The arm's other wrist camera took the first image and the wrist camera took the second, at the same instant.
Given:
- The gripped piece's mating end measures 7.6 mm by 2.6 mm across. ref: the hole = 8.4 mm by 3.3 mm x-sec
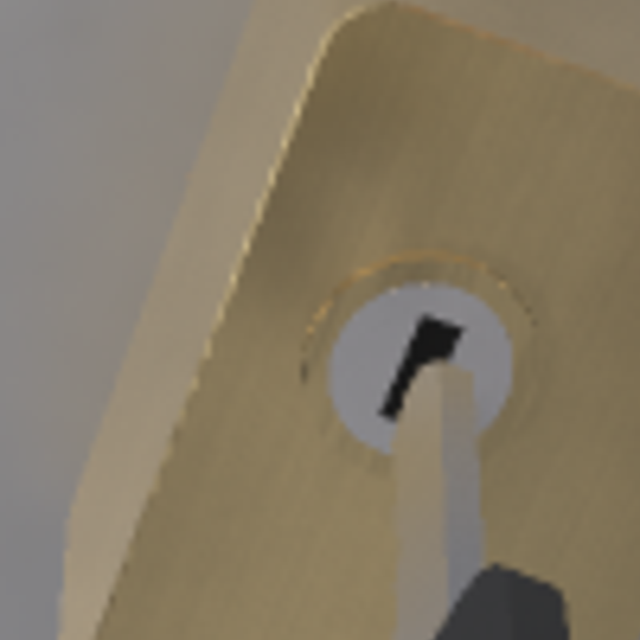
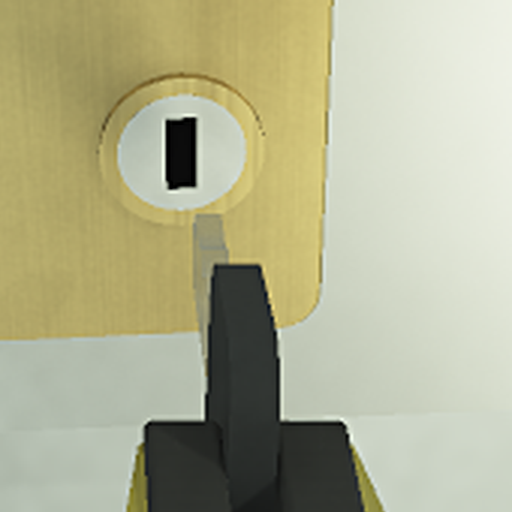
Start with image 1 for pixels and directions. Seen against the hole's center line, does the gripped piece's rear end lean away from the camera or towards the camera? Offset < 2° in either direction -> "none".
Away
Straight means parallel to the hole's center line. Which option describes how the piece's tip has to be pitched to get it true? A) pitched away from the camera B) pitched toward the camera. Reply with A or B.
A
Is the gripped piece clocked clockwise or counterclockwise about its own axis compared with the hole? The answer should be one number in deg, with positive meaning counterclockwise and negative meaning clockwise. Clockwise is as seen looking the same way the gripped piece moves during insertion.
-3.1
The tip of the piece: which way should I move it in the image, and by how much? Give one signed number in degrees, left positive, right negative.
5.7°
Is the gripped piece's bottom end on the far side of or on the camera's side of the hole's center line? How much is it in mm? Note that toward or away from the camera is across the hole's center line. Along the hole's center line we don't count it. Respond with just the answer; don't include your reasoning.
3.6 mm to the camera's side
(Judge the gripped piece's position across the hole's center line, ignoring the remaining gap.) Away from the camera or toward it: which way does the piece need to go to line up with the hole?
away
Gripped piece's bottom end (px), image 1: (430, 387)
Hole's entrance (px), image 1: (420, 372)
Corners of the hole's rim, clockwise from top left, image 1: (422, 313), (464, 328), (419, 429), (378, 415)
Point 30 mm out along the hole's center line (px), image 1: (459, 549)
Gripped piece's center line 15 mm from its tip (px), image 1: (434, 512)
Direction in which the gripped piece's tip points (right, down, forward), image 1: [0.08, -0.70, 0.71]
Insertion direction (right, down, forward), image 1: [0.03, -0.56, 0.83]
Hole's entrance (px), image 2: (181, 153)
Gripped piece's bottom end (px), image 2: (205, 237)
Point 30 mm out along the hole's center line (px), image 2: (199, 310)
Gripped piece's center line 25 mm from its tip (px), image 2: (221, 336)
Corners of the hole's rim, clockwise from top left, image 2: (165, 118), (197, 117), (197, 187), (166, 189)
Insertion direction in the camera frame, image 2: [0.00, -0.61, 0.79]
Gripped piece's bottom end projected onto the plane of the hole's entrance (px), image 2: (198, 179)
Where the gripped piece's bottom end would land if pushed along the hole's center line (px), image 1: (416, 325)
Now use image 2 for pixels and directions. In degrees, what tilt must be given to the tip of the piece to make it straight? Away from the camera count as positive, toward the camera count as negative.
-10.5°
